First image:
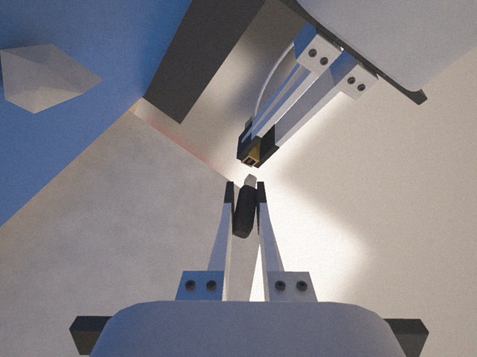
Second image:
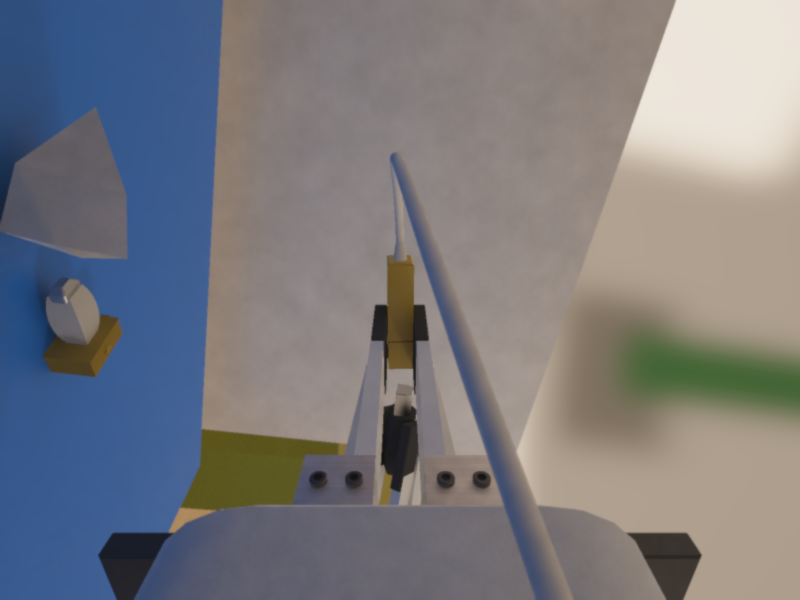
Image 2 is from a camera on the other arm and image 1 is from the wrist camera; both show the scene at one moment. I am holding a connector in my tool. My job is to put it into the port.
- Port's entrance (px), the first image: (249, 161)
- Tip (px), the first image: (251, 177)
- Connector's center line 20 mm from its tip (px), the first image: (247, 199)
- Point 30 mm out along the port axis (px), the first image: (247, 193)
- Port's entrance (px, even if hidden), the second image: (399, 361)
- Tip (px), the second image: (405, 389)
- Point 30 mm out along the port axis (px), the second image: (399, 416)
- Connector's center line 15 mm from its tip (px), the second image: (401, 416)
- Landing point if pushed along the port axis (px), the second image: (405, 361)
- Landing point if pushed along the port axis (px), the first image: (252, 163)
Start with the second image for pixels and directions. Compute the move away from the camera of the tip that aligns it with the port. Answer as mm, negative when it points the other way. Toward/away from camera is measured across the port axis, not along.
-0.1
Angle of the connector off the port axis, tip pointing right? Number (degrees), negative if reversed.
5
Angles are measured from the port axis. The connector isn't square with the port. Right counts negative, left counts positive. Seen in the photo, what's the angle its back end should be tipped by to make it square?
-5°
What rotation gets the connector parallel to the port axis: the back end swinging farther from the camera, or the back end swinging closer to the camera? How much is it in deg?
1° farther
